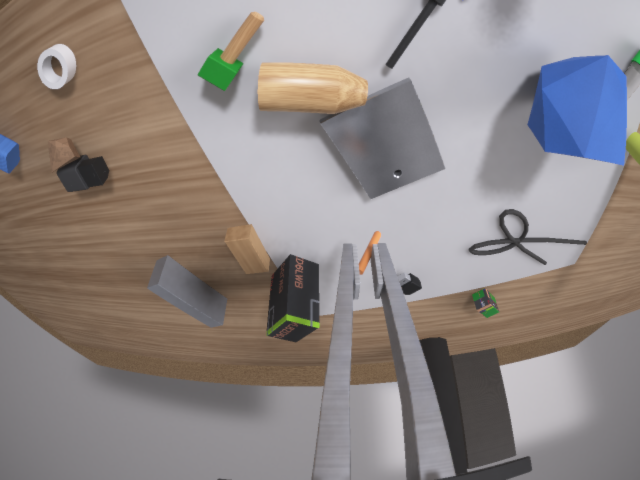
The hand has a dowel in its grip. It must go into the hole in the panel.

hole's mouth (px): (398, 173)
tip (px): (378, 232)
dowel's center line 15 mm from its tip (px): (368, 252)
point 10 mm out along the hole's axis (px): (401, 184)
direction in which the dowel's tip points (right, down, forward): [0.45, -0.69, 0.57]
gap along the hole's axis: 37.5 mm
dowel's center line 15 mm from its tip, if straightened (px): (382, 254)
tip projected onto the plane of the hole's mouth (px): (369, 186)

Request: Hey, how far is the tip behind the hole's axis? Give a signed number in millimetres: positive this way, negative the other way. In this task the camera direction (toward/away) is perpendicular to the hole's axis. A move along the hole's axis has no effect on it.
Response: 4.7

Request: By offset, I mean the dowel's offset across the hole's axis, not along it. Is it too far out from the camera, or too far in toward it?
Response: Too far out from the camera, 4.7 mm.

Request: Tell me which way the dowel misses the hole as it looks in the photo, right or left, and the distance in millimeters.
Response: Left, 18.8 millimeters

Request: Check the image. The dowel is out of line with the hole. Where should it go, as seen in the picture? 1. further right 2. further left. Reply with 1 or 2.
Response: 1

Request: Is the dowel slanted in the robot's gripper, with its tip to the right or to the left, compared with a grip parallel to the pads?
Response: right

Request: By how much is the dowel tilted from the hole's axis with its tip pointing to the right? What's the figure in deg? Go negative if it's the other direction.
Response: 26

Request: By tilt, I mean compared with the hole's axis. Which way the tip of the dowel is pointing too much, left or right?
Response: It points too much to the right.
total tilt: 27°
